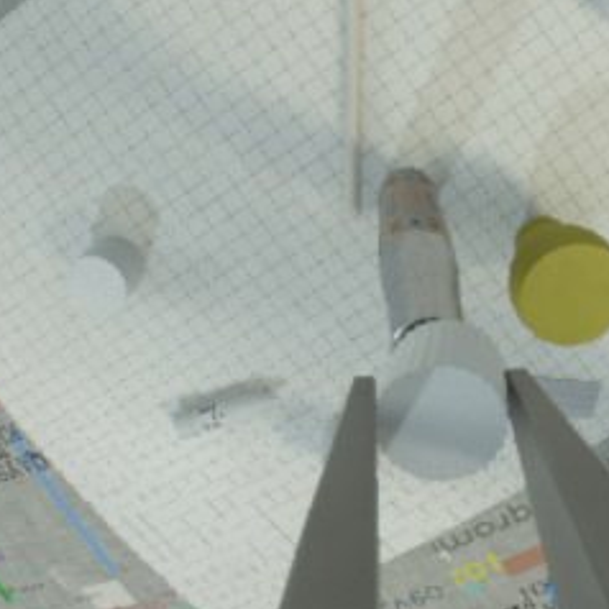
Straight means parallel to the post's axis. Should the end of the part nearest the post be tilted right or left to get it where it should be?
left
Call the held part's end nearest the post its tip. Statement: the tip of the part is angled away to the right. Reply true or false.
true
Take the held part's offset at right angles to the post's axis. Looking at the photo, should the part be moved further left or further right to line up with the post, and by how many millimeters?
Further left, 3 mm
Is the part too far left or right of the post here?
right
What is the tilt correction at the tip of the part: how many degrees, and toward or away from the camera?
7° toward the camera
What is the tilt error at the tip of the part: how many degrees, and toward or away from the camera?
7° away from the camera
